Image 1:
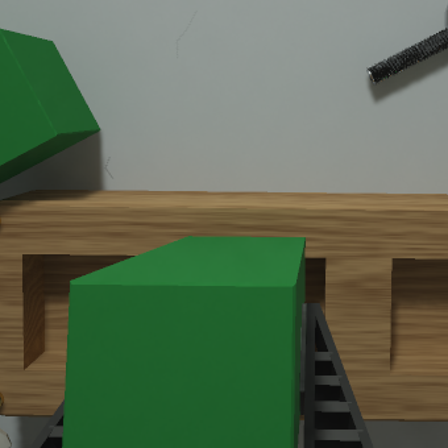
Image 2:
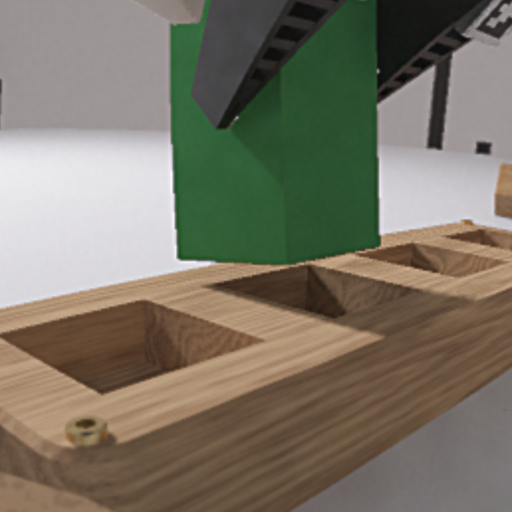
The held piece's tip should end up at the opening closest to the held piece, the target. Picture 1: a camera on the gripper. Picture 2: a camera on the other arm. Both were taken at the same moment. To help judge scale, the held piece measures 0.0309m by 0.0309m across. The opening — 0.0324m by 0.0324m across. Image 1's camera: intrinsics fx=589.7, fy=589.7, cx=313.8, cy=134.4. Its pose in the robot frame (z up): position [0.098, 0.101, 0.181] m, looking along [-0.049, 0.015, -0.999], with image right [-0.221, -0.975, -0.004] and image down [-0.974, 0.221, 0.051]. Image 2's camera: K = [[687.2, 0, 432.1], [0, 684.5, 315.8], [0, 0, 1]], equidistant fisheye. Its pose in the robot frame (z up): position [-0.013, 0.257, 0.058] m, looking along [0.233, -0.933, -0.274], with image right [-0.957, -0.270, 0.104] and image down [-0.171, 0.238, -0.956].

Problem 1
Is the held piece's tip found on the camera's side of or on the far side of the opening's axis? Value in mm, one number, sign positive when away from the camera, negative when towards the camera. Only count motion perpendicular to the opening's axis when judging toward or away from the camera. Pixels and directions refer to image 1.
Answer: -5.8
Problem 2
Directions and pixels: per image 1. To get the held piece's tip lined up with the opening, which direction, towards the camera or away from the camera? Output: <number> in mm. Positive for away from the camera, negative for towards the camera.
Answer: +5.8
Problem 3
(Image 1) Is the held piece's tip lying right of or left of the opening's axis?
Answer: left
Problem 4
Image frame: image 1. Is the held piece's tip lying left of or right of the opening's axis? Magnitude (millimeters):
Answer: left, 6.7 mm
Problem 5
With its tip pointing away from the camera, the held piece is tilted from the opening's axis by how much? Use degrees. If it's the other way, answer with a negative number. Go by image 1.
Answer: +8
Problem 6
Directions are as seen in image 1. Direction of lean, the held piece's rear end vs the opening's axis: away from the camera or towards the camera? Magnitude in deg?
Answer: towards, 8 deg
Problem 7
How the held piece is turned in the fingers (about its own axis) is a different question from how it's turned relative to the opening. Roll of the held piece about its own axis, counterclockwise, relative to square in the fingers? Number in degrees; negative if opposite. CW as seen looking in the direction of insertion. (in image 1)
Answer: 0
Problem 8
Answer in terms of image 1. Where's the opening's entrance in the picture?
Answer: (265, 315)
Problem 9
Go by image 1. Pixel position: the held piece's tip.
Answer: (245, 296)
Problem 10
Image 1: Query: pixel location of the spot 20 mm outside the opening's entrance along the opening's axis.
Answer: (258, 345)
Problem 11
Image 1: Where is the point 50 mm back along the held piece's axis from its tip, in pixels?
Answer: (212, 347)
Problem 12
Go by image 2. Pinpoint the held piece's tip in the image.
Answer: (279, 253)
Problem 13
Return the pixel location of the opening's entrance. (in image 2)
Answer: (319, 286)
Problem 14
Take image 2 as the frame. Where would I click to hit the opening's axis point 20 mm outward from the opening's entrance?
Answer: (325, 193)
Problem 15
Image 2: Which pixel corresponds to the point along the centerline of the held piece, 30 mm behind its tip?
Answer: (274, 111)
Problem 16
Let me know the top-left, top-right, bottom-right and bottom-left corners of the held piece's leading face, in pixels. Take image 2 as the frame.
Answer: (179, 260), (274, 244), (378, 247), (286, 266)
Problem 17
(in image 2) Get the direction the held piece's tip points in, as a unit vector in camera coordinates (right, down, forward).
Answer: [0.02, 0.98, 0.21]
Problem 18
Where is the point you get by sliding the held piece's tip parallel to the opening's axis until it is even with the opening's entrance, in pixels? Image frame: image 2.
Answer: (278, 283)
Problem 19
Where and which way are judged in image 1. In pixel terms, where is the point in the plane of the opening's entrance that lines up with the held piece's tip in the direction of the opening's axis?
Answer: (248, 288)
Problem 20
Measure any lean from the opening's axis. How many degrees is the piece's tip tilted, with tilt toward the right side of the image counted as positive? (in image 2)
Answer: 6°
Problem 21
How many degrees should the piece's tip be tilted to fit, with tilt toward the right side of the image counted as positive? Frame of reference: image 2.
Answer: -6°
